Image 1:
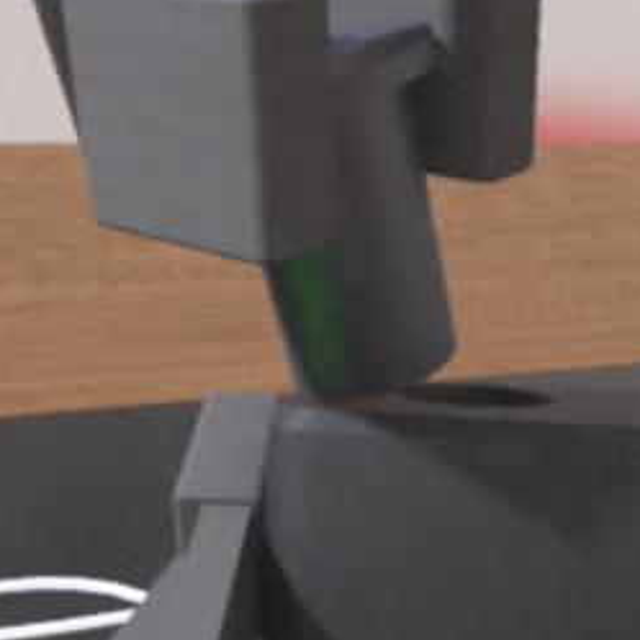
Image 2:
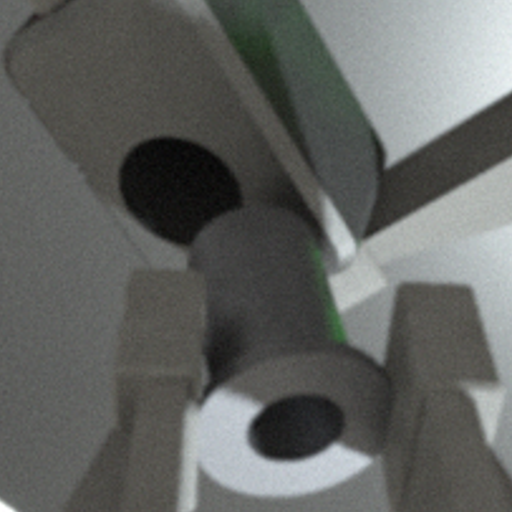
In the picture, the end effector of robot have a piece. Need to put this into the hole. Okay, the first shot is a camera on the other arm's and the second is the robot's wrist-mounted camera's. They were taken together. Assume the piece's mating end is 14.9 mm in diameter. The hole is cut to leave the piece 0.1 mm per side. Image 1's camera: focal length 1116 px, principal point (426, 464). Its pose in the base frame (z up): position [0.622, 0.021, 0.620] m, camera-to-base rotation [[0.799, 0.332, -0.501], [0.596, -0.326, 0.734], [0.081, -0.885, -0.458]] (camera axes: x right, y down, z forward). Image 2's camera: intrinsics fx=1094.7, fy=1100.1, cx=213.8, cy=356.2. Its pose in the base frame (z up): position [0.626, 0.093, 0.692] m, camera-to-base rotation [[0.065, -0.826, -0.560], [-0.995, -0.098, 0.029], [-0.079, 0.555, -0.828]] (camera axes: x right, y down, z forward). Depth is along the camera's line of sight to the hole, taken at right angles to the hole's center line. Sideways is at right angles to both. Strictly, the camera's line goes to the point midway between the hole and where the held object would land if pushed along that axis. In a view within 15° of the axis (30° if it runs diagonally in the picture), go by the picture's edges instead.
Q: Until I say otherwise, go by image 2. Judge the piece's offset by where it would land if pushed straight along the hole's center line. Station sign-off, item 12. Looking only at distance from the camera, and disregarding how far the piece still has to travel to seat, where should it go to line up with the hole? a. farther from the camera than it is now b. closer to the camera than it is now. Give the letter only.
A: b
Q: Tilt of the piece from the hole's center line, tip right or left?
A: Left
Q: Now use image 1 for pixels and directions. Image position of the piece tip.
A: (374, 356)
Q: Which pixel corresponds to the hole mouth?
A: (473, 394)
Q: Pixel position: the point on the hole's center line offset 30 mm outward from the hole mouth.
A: (494, 58)
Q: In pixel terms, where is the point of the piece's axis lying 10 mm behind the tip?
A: (349, 250)
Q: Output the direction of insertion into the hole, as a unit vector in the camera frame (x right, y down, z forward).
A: [-0.06, 0.98, 0.20]
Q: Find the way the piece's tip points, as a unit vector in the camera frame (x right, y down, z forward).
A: [0.19, 0.83, 0.52]
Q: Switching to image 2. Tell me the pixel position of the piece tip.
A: (252, 259)
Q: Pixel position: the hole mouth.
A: (179, 193)
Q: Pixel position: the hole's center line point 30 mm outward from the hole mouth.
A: (82, 369)
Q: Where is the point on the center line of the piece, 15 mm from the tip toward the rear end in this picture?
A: (275, 350)
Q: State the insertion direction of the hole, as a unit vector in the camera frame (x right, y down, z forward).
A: [0.29, -0.66, 0.69]
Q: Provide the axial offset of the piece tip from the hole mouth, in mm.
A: 3.7 mm
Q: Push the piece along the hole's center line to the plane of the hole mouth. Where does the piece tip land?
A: (260, 240)
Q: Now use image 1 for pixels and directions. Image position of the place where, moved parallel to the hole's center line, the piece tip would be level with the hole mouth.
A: (372, 398)
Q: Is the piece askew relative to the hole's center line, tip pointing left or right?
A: Right
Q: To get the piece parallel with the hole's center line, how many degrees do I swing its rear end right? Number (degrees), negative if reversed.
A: 14
